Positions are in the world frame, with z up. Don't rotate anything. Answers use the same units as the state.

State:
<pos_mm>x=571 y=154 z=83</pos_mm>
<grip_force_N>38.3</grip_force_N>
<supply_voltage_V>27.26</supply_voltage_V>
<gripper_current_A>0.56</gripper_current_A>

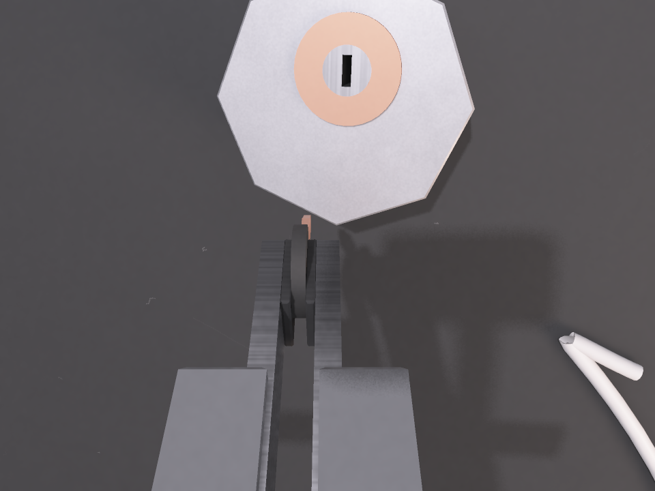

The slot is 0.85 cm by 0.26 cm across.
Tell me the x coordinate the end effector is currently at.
571 mm
